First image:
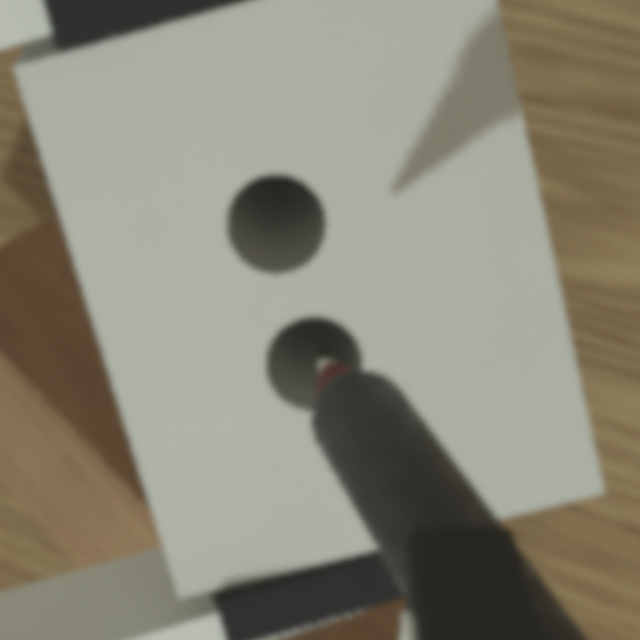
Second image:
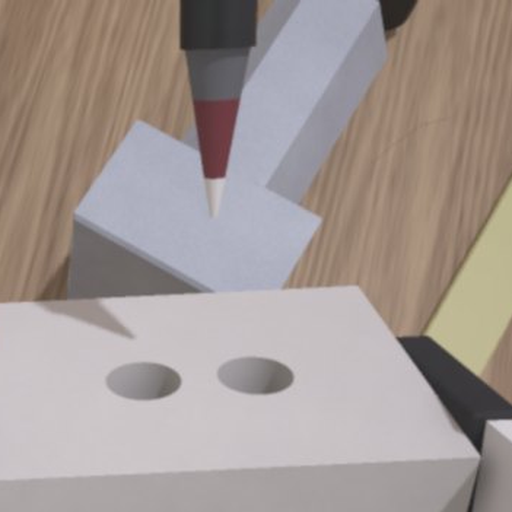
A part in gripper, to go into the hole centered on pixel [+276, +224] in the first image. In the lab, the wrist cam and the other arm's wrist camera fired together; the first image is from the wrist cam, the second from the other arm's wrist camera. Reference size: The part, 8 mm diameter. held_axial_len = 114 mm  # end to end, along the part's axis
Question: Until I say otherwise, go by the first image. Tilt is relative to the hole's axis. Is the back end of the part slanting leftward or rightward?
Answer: It slants rightward.
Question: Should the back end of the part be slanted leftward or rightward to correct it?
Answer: It should be slanted leftward.
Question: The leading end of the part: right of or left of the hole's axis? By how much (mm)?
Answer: Right, 4.2 mm
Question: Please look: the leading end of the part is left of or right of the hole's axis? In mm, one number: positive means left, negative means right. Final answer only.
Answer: -4.2
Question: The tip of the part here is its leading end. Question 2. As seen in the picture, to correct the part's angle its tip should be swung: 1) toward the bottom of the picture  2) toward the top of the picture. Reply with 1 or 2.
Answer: 2
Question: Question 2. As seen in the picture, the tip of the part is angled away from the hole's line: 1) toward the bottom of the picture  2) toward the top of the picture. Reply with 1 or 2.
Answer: 1
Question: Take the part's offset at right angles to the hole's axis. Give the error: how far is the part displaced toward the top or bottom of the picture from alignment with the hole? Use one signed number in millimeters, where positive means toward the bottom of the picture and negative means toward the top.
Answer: +7.2 mm
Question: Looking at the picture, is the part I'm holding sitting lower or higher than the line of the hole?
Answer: lower
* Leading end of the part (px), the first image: x=323, y=362
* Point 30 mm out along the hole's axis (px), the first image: x=273, y=314
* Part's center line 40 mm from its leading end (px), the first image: x=417, y=505
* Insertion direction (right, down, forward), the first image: [0.00, -0.45, 0.89]
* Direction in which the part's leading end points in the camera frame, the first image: [-0.15, -0.41, 0.90]
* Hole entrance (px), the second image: x=143, y=380
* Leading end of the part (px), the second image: x=213, y=217
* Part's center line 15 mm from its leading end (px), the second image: x=216, y=76
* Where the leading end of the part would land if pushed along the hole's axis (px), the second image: x=205, y=368
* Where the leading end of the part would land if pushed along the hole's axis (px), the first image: x=321, y=300
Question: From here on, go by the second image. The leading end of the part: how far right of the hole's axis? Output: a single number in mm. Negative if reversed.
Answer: 7.6
